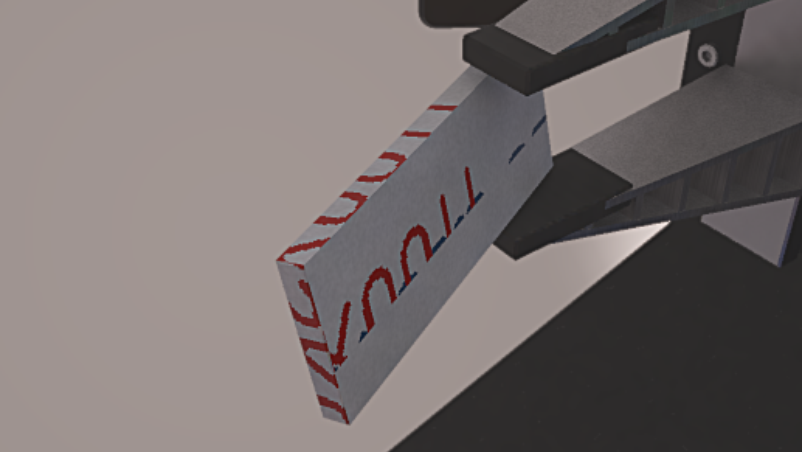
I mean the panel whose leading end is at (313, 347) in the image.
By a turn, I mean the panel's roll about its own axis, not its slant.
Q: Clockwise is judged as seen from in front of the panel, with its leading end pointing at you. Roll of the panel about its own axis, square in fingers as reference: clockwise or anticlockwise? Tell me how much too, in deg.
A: Anticlockwise, 11 degrees
